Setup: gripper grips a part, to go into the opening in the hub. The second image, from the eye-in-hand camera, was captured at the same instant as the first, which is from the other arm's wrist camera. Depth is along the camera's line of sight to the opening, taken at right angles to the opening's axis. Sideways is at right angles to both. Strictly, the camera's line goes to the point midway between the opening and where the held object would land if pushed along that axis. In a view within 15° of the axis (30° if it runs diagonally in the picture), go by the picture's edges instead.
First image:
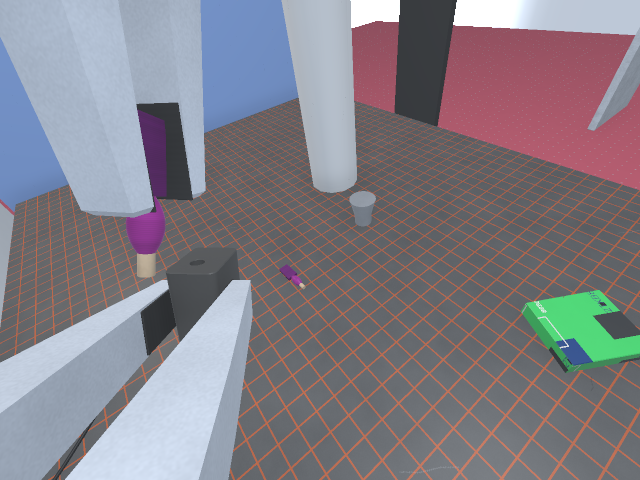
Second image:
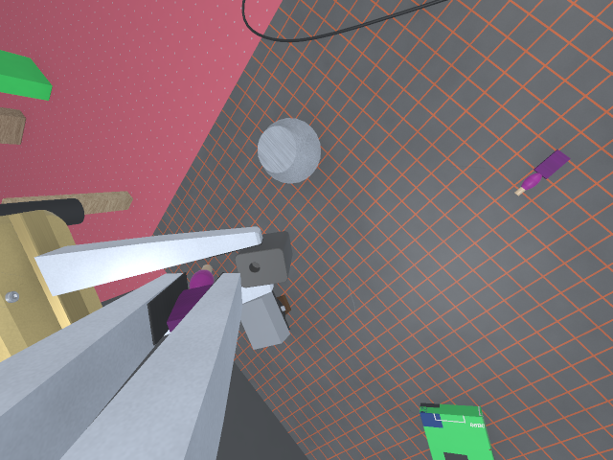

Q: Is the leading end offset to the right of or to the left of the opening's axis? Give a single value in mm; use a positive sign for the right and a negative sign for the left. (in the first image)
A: -15.0

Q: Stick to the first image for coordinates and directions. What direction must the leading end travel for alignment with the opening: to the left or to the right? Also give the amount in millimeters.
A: right, 15.0 mm

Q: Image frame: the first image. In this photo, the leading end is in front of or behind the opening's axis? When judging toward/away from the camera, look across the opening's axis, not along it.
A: in front

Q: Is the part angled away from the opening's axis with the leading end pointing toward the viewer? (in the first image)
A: yes

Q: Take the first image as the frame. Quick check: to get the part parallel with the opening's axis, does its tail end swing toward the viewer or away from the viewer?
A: toward

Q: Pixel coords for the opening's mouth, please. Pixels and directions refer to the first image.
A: (197, 262)

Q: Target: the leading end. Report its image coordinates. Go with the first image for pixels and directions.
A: (146, 275)

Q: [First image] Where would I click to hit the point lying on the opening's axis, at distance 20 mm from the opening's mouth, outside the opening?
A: (188, 207)

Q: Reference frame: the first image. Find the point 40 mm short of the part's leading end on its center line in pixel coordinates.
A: (146, 130)

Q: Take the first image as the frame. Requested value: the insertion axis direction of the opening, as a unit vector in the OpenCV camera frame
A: [0.01, 0.94, 0.33]

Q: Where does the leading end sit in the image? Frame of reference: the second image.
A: (207, 268)

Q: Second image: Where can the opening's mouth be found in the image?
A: (254, 267)

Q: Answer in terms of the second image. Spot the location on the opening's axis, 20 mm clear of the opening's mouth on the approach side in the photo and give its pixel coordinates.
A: (245, 284)

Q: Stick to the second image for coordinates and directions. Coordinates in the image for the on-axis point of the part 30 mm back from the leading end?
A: (195, 301)

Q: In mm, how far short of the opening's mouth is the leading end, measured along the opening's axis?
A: 5.0 mm

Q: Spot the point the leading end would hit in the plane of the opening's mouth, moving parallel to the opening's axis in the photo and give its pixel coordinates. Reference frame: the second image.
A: (211, 265)

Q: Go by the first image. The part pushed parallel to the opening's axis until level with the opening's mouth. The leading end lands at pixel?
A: (149, 290)
